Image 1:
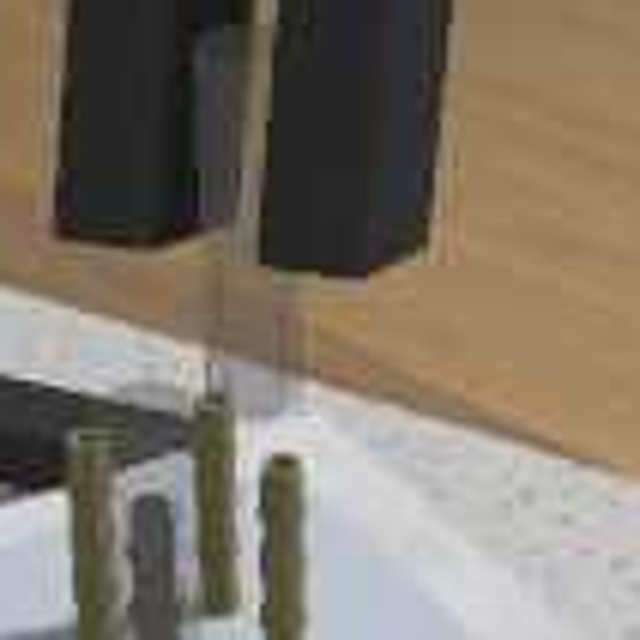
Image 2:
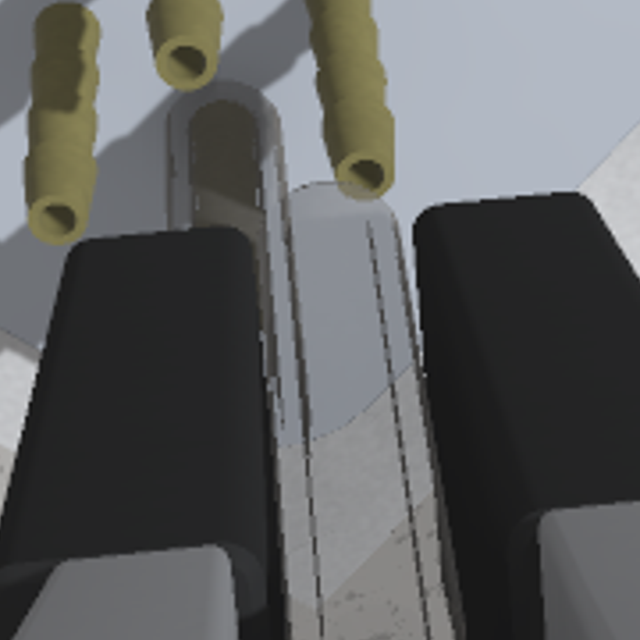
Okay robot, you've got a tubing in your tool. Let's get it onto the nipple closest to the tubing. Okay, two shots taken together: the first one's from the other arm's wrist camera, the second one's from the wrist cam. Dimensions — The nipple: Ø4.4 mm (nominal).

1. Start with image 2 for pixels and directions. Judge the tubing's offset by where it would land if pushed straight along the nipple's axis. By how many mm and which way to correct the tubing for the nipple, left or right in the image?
3 mm right
